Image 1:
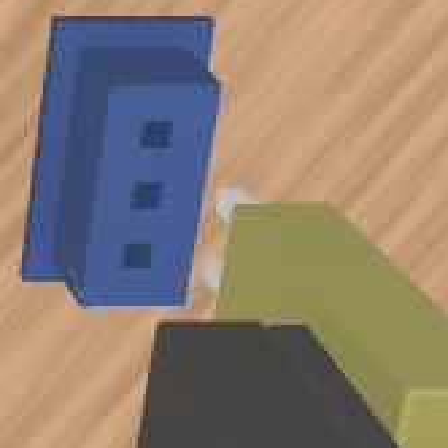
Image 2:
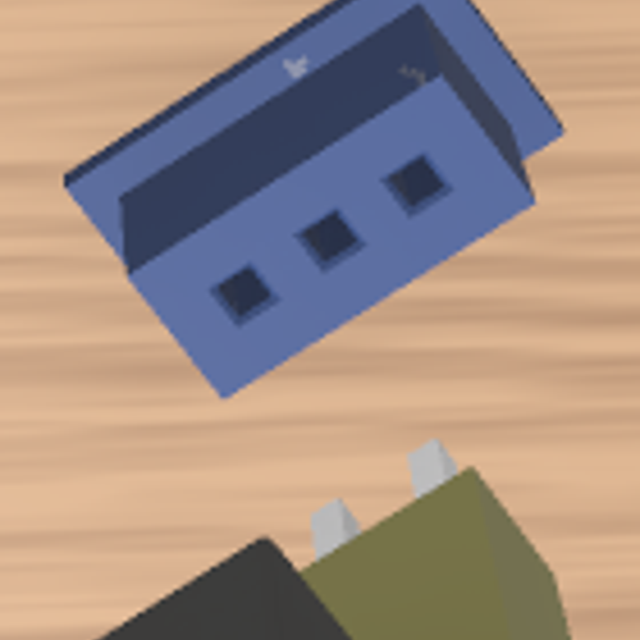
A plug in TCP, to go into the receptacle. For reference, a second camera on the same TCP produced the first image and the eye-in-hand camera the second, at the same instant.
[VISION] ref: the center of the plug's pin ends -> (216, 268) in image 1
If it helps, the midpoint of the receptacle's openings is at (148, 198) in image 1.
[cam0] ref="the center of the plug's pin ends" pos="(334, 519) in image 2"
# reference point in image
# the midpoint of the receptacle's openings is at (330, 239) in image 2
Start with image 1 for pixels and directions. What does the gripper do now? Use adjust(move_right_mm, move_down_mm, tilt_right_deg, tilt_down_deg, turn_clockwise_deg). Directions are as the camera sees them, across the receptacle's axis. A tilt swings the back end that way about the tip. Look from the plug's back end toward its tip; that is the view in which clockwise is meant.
adjust(1.8, 3.3, -1, 1, 0)
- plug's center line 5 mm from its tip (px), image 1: (244, 301)
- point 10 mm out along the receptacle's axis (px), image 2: (352, 344)
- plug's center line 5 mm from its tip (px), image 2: (343, 583)
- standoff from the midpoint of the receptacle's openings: 1.9 cm
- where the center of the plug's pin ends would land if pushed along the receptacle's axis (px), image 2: (295, 302)
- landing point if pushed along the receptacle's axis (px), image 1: (131, 158)
